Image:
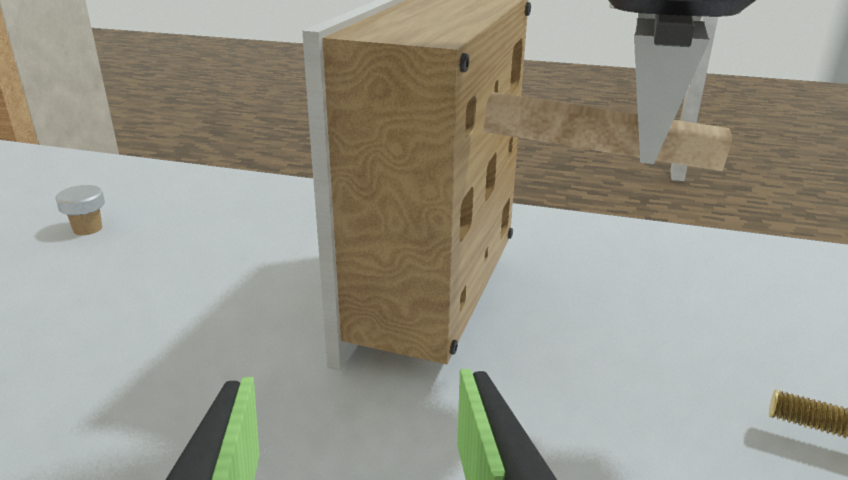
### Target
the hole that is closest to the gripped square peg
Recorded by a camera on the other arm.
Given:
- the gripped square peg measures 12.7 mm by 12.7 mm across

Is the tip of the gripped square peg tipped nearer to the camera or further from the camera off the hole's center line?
nearer
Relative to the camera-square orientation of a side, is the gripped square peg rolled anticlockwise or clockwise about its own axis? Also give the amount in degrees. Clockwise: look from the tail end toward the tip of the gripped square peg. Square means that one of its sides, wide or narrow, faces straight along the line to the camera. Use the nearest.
anticlockwise, 19°
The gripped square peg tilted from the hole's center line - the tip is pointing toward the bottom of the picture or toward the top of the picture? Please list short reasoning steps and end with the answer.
Tip at [488, 111]
50 mm back along its center line: [625, 133]
If it were straight, that would be at [627, 127]
The difference has a component of 6.4 px toward the bottom of the picture
At about 2.89 px/mm, that's 6.4 / 2.89 = 2.2 mm
Its tail end leans asin(2.2 / 50) = 3° that way, so its tip points toward the top of the picture
So: up
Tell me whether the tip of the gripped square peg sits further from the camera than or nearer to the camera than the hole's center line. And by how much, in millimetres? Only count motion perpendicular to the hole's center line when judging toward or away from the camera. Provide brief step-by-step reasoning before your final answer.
Tip at [488, 111], hole at [470, 117]
Gap along the axis ≈ 6.6 mm
Pushed straight in, it lands at [471, 109]
Its miss has a component of 0.6 px nearer to the camera
Scale that way ≈ 0.65 px/mm
Offset = 0.6 / 0.65 = 0.9 mm
So: nearer, 0.9 mm
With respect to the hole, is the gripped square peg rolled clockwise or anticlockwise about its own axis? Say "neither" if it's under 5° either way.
neither
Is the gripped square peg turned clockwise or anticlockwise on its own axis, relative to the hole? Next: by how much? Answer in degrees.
0°
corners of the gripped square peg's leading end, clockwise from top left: [493, 90], [489, 122], [482, 133], [486, 100]
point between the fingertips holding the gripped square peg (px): [647, 153]
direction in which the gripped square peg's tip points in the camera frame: [-0.96, -0.19, 0.20]
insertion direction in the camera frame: [-0.95, -0.16, 0.28]
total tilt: 5°
